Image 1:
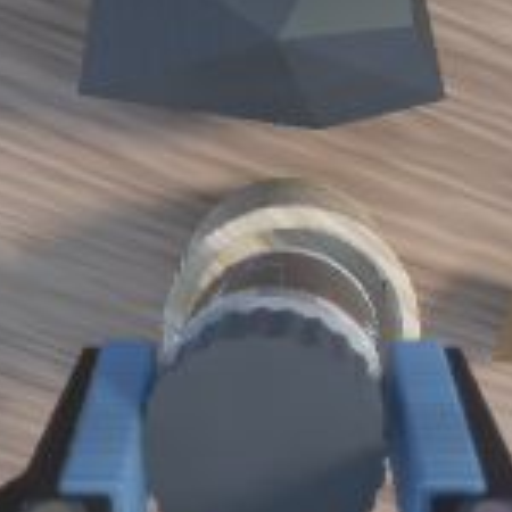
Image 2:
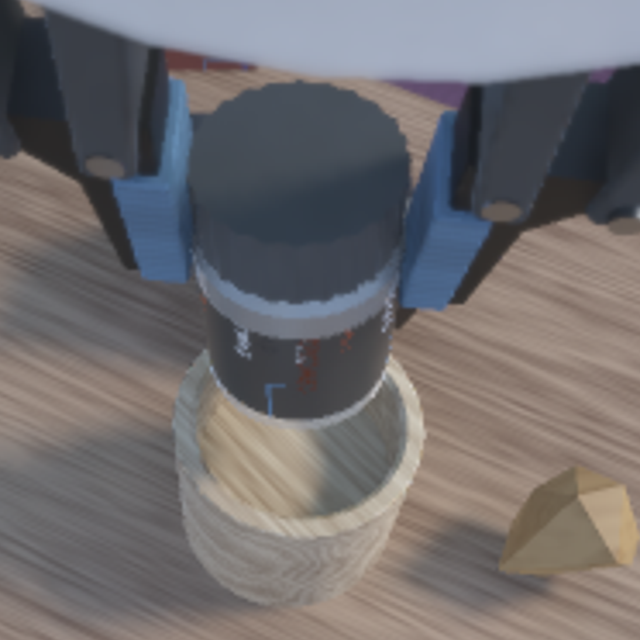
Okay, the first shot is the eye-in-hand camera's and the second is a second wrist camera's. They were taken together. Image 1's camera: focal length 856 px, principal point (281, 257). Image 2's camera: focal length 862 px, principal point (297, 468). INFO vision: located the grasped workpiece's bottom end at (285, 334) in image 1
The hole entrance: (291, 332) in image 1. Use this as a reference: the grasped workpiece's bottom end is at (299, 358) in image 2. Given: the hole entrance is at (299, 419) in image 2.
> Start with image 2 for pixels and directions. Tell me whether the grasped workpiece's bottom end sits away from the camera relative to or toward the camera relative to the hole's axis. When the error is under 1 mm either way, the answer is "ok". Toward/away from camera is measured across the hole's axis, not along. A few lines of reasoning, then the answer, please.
Image 2: leading end at (299, 358), hole at (299, 419)
Image 1: leading end at (285, 334), hole at (291, 332)
Let g be the gap along the axis, d the offset away from image 2's camera, and s the offset to the right in image 2
s ≈ -1.6 mm
In image 2 it looks 11.2 mm out along the axis: 0.5 g + 0.86 d + 0.01 s = 11.2
In image 1 it looks 0.3 mm out along the axis: 0.31 g - 0.95 d + 0.1 s = 0.3
Solving: g = 14.9 mm, d = 4.4 mm
So: Away
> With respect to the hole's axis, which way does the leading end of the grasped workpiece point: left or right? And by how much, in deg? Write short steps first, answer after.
Leading end at (299, 358)
30 mm back along its center line: (298, 248)
If it were straight, that would be at (312, 250)
The difference has a component of 14.2 px left
At about 6.39 px/mm, that's 14.2 / 6.39 = 2.2 mm
Its rear end leans asin(2.2 / 30) = 4° that way, so its leading end points right
So: Right, 4°
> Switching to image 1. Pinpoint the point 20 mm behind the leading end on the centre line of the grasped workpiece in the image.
(277, 374)
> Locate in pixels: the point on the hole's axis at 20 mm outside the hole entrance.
(293, 368)
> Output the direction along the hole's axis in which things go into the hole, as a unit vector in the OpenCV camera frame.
[-0.01, -0.22, 0.97]
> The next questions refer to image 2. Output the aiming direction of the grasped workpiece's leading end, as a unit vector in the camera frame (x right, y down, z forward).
[0.01, 0.46, 0.89]
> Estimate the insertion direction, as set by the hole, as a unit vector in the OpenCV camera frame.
[-0.07, 0.45, 0.89]
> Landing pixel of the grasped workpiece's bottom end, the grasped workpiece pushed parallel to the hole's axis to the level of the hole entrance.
(294, 399)
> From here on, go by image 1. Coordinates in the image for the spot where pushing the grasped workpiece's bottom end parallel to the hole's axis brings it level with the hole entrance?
(283, 311)
